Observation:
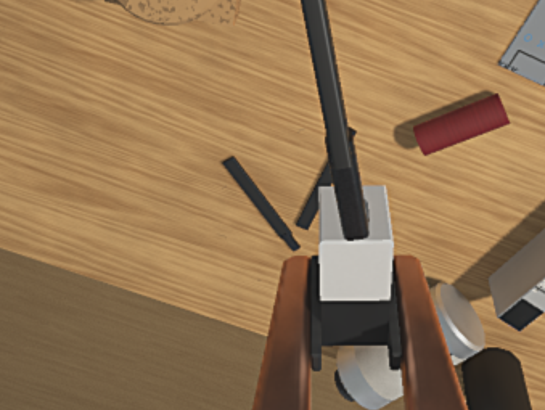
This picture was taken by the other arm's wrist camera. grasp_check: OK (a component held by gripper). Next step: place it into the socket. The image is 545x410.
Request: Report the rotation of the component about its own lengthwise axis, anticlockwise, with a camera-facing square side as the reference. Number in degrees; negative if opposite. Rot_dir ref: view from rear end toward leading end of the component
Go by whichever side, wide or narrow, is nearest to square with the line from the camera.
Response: -3
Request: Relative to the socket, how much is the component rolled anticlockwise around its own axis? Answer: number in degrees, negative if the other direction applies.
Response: 0
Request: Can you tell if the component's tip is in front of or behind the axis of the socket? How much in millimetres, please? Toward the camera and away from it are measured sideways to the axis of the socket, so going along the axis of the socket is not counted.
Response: 7.5 mm in front
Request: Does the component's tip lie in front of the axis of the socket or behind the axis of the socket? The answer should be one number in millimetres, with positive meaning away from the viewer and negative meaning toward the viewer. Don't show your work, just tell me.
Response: -7.5
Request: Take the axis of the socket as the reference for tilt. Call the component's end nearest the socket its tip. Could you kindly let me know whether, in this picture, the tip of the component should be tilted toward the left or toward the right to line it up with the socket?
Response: The tip should be tilted toward the left.
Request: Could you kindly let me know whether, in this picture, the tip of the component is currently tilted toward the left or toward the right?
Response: The tip is tilted toward the right.
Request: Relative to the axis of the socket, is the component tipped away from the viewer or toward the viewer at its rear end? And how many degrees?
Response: 13 degrees away
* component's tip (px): [356, 229]
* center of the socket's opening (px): [354, 211]
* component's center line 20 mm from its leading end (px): [331, 98]
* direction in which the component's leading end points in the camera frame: [0.19, 0.91, 0.37]
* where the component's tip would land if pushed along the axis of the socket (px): [355, 246]
